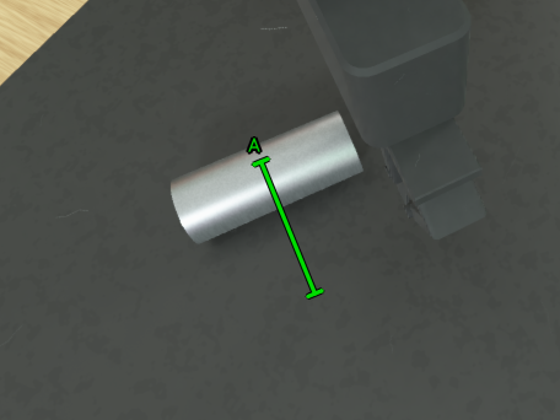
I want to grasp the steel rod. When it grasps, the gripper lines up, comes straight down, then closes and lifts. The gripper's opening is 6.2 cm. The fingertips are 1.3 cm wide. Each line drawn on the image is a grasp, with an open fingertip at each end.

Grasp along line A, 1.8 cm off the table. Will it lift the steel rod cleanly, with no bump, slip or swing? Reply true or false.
false
